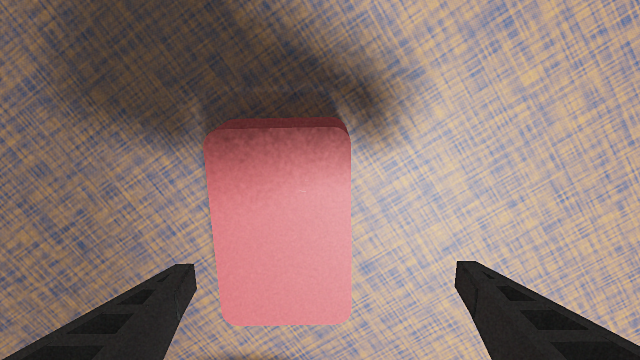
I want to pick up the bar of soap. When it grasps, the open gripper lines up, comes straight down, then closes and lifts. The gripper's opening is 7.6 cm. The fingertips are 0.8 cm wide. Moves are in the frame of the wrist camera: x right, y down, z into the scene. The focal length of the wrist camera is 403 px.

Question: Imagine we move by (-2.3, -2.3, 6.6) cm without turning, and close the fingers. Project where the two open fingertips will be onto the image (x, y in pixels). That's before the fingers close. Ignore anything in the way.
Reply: (189, 192) and (355, 190)

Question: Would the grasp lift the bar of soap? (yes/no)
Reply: yes
